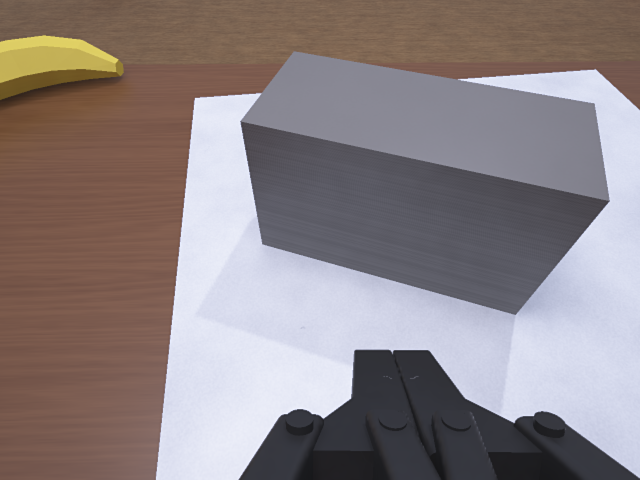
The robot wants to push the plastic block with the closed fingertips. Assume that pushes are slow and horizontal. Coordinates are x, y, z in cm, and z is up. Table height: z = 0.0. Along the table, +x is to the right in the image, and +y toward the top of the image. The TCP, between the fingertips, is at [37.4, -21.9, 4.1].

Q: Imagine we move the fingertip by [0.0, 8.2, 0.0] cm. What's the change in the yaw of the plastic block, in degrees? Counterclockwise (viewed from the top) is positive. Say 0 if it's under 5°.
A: -23

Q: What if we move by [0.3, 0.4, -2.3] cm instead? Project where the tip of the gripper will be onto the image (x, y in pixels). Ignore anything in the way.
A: [387, 404]

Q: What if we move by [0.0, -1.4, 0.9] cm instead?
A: [403, 452]

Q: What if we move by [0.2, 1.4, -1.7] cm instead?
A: [382, 364]

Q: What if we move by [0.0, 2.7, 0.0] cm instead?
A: [379, 297]

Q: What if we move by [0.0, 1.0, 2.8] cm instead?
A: [404, 298]

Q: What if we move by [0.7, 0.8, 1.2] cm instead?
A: [424, 342]

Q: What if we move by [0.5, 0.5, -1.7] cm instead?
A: [395, 395]
